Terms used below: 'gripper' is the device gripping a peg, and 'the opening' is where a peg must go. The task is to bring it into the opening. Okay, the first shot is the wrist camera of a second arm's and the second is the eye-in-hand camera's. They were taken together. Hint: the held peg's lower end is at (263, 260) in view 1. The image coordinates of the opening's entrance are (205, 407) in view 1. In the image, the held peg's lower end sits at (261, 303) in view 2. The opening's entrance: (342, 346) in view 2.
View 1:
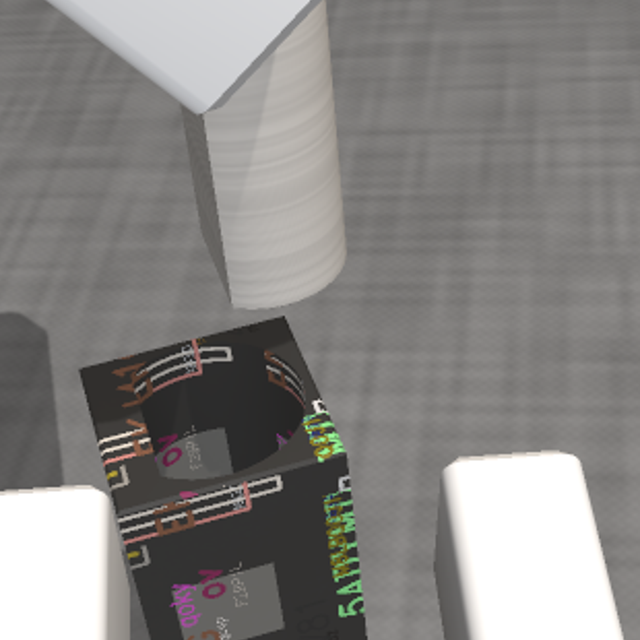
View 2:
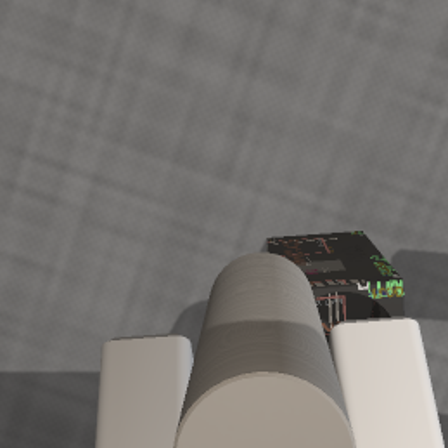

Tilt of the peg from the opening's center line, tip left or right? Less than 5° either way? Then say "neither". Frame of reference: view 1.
neither

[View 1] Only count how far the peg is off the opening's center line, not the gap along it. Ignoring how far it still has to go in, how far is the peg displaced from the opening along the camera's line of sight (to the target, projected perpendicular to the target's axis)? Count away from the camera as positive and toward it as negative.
+17 mm

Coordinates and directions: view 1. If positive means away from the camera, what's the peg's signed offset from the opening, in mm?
+17 mm

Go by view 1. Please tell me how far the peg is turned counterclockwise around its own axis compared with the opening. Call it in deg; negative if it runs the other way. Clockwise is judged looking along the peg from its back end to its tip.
0

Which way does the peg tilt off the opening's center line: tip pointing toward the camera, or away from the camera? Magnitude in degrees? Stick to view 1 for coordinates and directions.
toward, 1°

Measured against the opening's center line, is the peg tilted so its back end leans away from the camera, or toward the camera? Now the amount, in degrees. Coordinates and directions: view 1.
away, 1°
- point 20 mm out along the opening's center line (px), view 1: (177, 261)
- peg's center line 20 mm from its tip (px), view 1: (243, 107)
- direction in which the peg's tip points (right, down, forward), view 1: [0.10, 0.74, 0.66]
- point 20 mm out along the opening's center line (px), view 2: (354, 378)
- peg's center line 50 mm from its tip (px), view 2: (263, 385)
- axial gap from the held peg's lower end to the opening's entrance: 0.006 m
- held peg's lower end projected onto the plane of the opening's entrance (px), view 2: (260, 296)
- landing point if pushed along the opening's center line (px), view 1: (269, 301)
